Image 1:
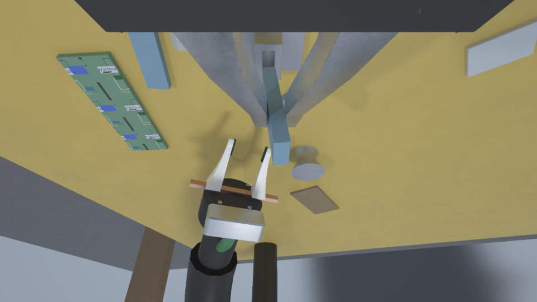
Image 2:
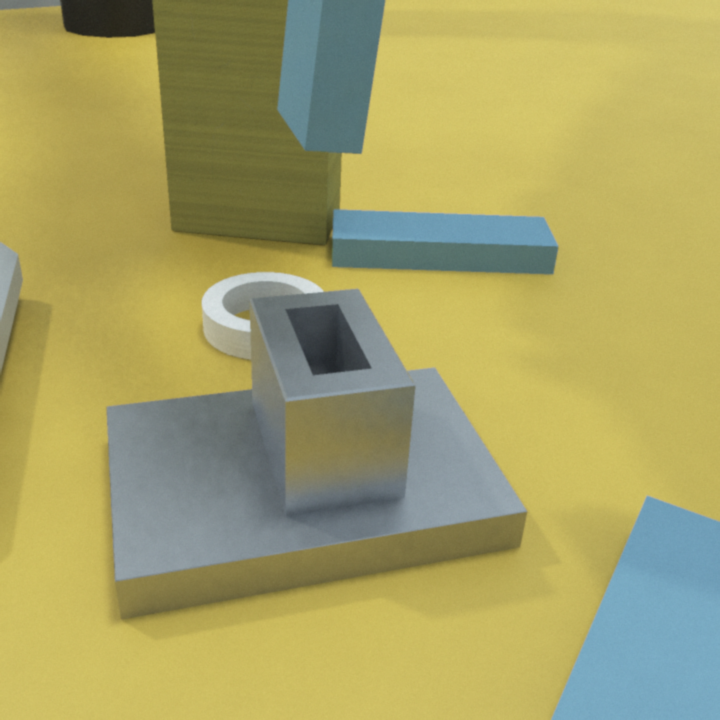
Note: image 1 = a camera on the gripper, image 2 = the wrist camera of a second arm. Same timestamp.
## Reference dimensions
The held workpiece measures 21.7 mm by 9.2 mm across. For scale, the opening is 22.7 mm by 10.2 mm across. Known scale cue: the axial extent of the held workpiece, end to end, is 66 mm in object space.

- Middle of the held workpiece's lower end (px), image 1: (268, 80)
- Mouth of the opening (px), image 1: (268, 63)
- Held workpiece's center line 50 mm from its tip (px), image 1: (277, 133)
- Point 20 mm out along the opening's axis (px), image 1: (268, 79)
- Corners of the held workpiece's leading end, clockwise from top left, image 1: (261, 67), (275, 66), (274, 91), (262, 92)
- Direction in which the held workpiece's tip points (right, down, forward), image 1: [-0.11, -0.80, 0.59]
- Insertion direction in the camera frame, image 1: [0.00, -0.81, 0.59]
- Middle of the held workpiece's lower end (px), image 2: (317, 131)
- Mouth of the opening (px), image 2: (326, 337)
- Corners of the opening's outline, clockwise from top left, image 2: (285, 309), (338, 304), (372, 368), (312, 375)
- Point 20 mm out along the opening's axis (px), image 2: (329, 232)
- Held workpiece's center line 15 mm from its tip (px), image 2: (329, 36)
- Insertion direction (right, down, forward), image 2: [-0.04, 0.84, 0.54]
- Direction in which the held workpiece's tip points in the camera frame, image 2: [-0.15, 0.85, 0.50]
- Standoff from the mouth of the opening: 33.6 mm
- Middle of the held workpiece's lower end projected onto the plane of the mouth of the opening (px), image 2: (314, 310)
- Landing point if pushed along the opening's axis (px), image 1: (268, 52)
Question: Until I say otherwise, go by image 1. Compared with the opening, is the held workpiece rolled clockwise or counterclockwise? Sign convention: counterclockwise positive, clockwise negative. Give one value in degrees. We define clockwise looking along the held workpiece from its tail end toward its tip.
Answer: 0
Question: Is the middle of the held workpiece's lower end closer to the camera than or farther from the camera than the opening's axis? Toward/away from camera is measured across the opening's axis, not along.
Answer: Closer
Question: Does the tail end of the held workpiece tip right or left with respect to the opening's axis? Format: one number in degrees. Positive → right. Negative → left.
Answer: 6
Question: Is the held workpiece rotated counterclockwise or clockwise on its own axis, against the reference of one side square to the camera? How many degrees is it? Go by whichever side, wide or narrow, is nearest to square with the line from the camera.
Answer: Clockwise, 8°
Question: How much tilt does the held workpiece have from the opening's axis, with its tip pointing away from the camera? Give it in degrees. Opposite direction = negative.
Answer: 0
